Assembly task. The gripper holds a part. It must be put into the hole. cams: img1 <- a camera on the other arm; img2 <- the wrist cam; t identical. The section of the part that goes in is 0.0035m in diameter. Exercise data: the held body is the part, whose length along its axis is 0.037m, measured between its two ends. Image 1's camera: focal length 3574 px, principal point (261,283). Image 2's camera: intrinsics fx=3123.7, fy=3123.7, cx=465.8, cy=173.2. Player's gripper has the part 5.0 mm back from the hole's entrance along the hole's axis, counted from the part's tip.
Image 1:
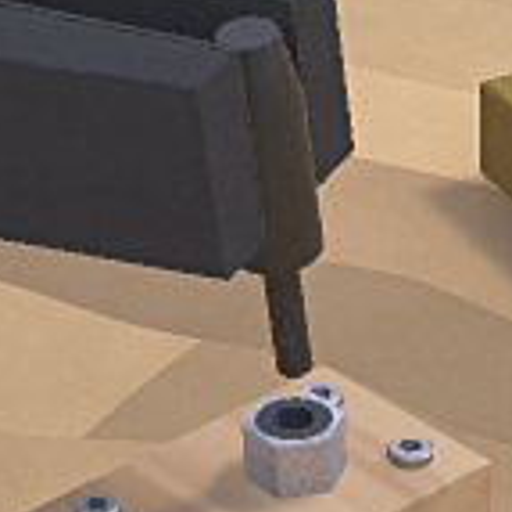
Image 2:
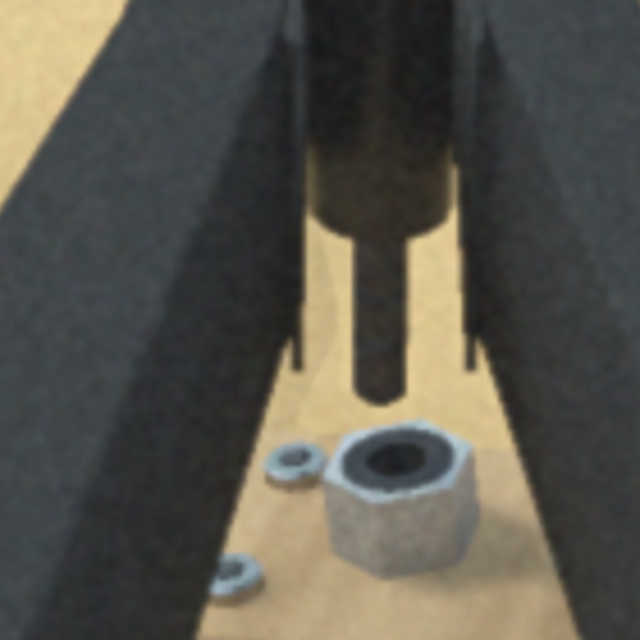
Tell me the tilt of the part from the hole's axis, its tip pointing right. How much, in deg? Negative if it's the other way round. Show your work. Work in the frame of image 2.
Tip at (380,395)
20 mm back along its center line: (380,121)
If it were straight, that would be at (347,117)
The difference has a component of 32.3 px right
At about 16.46 px/mm, that's 32.3 / 16.46 = 2.0 mm
Its top leans asin(2.0 / 20) = 6° that way, so its tip points left
Answer: -6

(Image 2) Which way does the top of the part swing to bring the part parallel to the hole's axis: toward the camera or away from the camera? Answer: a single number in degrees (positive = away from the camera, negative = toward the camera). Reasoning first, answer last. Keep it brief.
Tip at (380,395)
20 mm back along its center line: (380,121)
If it were straight, that would be at (347,117)
The difference has a component of 6.6 px toward the camera
At about 7.32 px/mm, that's 6.6 / 7.32 = 0.9 mm
Its top leans asin(0.9 / 20) = 3° that way, so its tip points away from the camera
Answer: 3
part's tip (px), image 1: (295,371)
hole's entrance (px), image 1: (293,418)
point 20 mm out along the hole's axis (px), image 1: (287,236)
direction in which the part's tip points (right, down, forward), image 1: [0.12, 0.82, 0.56]
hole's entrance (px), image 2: (397,460)
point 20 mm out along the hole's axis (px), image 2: (366,187)
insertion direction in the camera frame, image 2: [0.09, 0.88, 0.46]
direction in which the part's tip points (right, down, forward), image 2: [-0.02, 0.87, 0.50]
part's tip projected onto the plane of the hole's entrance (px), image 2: (387,461)
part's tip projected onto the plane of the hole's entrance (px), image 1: (296,415)
